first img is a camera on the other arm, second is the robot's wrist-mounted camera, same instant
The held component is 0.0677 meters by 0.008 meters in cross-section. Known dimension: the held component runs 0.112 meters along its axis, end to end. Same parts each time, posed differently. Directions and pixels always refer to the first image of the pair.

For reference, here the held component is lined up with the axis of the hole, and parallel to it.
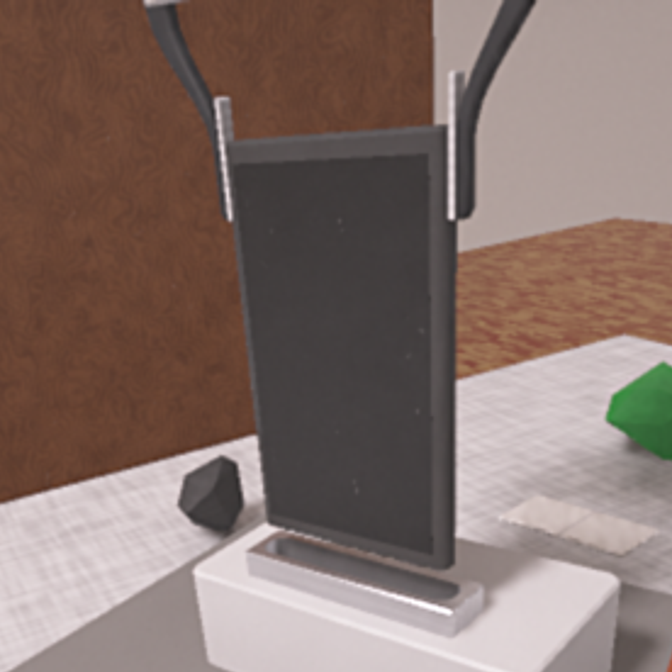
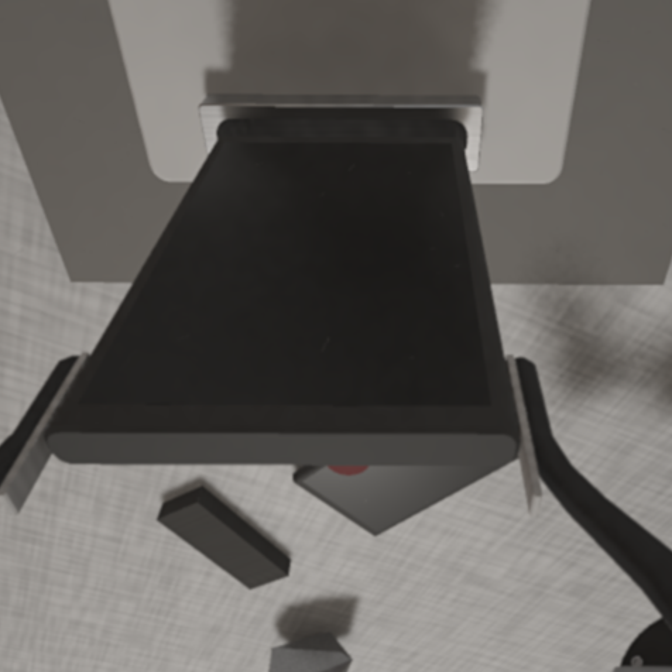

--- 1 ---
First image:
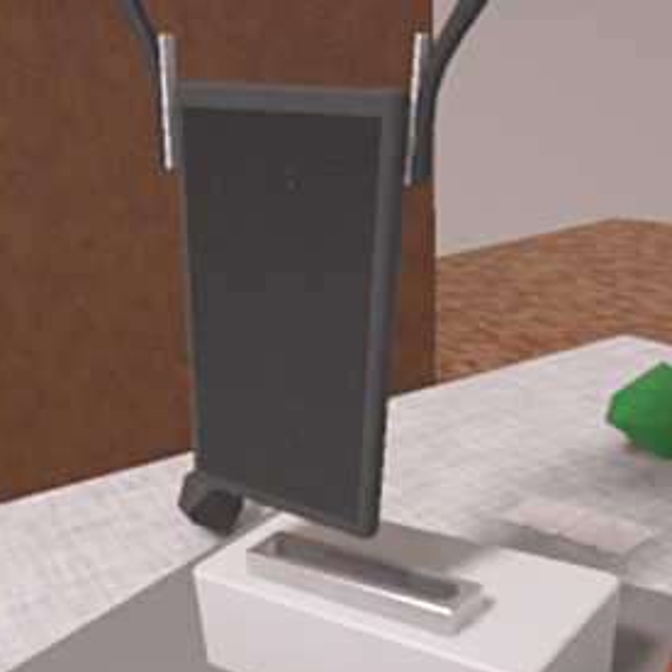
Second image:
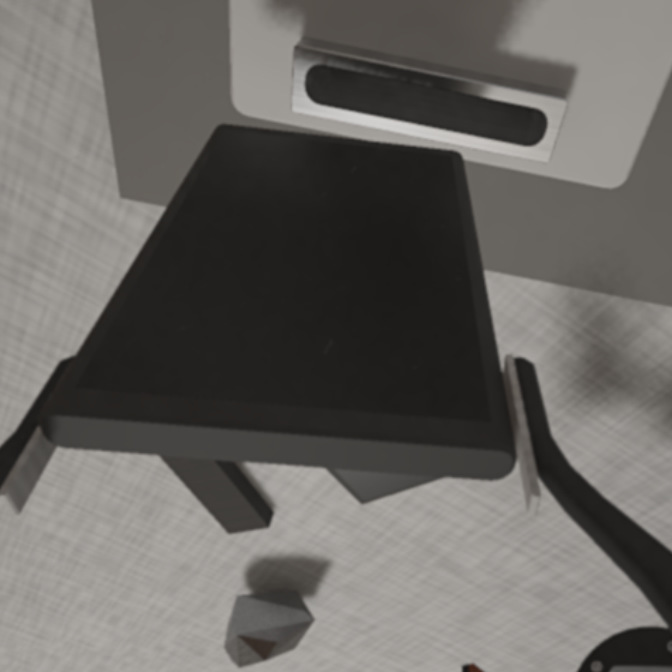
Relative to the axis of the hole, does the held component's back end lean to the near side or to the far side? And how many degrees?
3° to the near side
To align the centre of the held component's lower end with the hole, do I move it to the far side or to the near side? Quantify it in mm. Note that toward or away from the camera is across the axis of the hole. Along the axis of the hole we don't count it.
6 mm to the near side
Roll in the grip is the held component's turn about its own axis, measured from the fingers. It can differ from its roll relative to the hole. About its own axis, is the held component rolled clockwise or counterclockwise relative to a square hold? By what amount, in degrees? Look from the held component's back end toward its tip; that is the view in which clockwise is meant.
6° clockwise
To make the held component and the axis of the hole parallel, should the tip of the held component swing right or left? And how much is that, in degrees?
6° right
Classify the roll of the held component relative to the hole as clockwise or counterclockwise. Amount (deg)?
2° counterclockwise
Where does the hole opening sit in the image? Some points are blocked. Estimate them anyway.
[356, 566]
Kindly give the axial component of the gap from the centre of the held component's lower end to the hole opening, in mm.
20

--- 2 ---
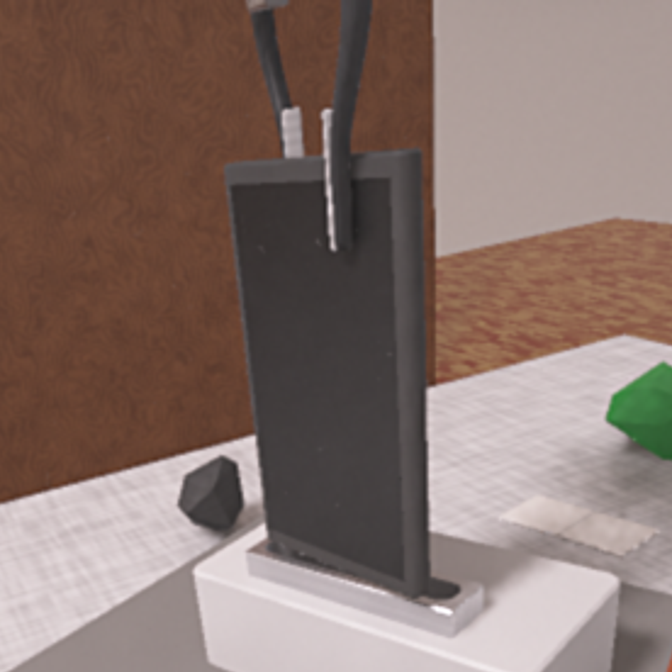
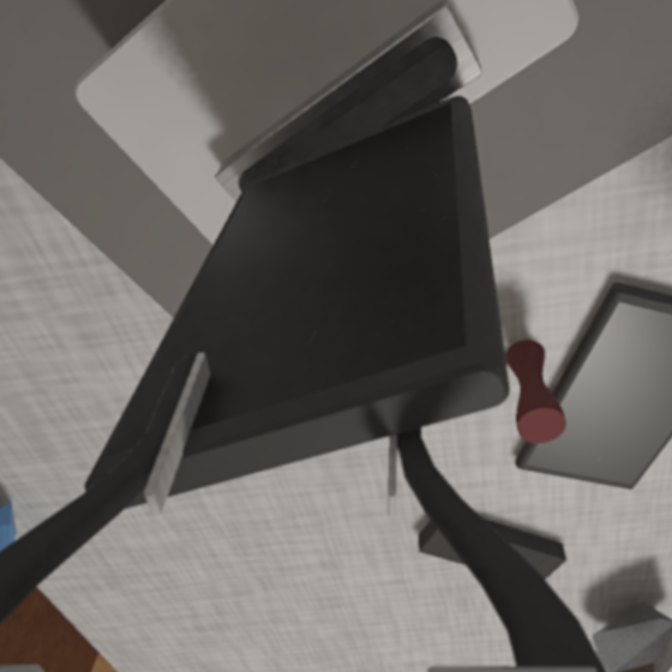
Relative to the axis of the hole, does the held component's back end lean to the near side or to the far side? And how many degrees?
2° to the far side
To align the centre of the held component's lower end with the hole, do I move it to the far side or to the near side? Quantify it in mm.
5 mm to the far side
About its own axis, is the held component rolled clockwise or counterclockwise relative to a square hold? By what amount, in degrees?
23° counterclockwise
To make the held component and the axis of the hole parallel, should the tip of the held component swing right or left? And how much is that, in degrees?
0°
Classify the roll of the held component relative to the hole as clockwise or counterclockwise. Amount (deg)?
11° clockwise
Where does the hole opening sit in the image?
[356, 566]
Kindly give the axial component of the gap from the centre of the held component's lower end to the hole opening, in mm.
4

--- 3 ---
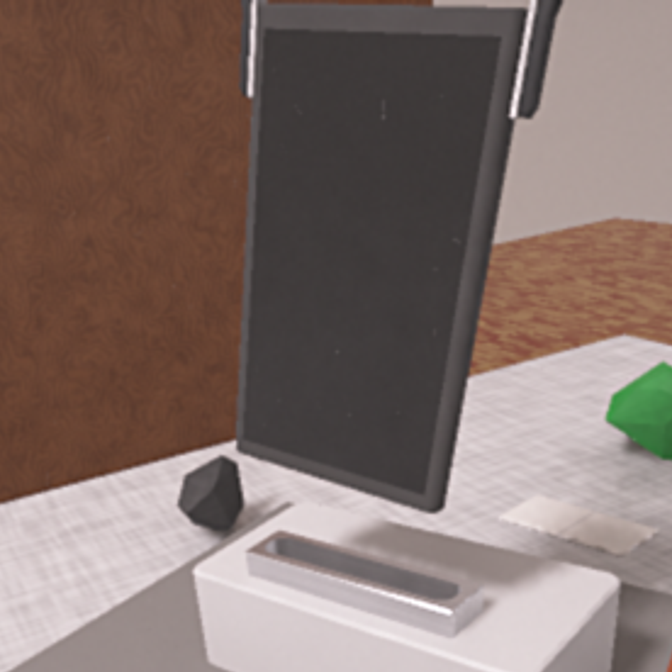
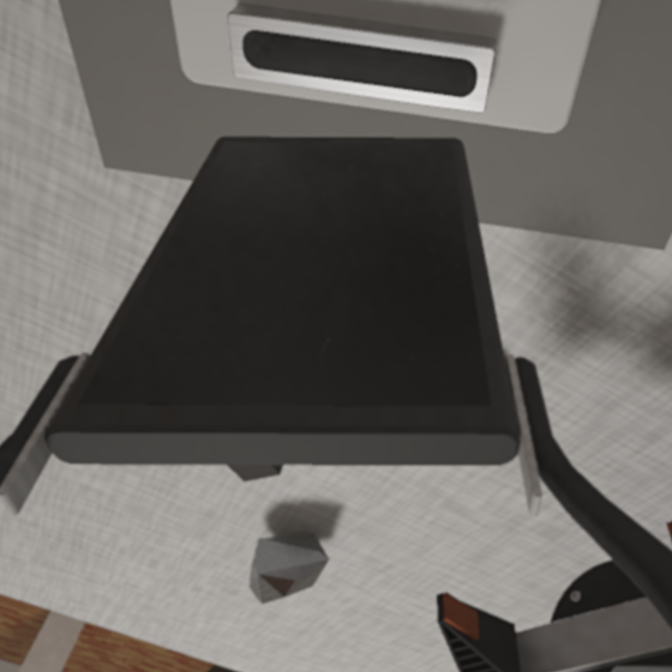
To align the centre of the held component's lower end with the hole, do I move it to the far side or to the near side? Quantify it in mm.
9 mm to the far side
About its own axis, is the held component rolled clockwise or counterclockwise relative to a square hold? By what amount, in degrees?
0°
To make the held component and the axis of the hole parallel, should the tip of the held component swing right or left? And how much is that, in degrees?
10° right
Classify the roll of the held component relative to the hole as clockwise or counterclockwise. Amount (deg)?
5° counterclockwise
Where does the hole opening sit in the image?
[356, 566]
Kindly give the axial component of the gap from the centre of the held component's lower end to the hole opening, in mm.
34

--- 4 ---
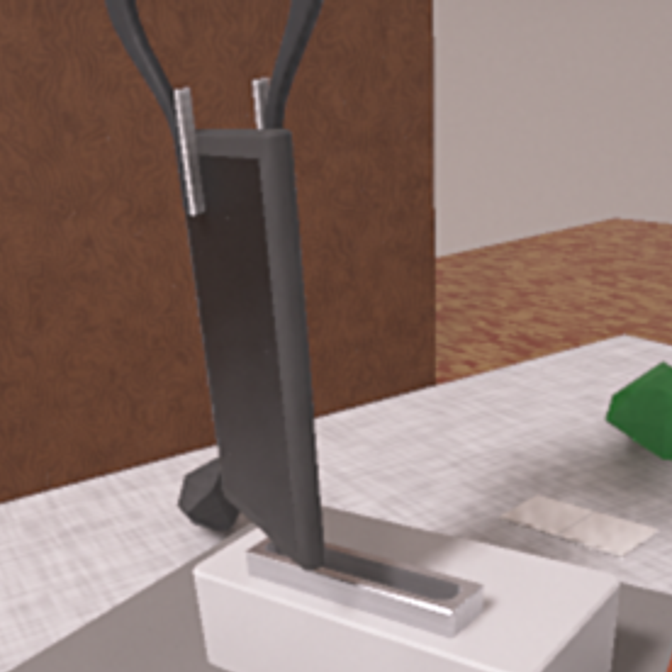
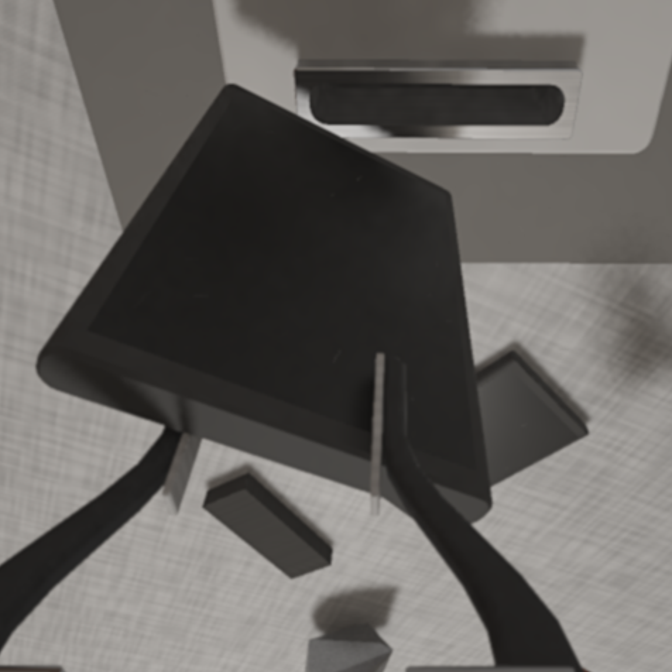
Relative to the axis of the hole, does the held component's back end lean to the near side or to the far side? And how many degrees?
0°
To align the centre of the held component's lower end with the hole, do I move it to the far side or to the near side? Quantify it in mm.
10 mm to the near side
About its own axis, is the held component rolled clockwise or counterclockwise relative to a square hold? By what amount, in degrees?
27° clockwise
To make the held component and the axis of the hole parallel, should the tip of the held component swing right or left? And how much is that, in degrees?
0°
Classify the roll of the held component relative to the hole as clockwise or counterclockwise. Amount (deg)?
27° clockwise
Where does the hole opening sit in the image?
[356, 566]
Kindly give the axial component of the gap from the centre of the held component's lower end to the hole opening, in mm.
11

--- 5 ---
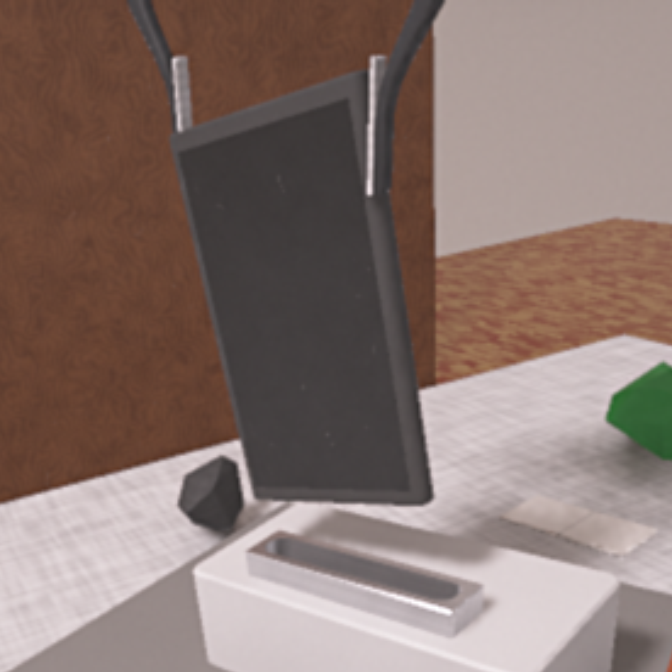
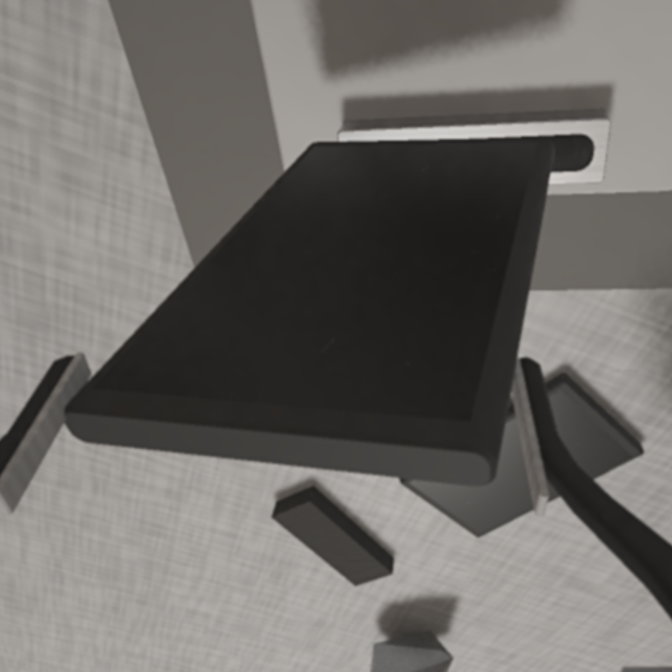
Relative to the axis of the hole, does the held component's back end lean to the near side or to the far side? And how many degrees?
6° to the far side
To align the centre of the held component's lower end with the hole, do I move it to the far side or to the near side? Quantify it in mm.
14 mm to the near side
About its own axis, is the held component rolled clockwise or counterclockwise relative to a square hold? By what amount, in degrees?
7° counterclockwise
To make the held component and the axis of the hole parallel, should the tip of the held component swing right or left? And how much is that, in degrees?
7° left
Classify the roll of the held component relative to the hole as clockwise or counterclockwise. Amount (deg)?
2° counterclockwise
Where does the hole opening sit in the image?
[356, 566]
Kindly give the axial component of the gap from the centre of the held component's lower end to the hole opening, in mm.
17
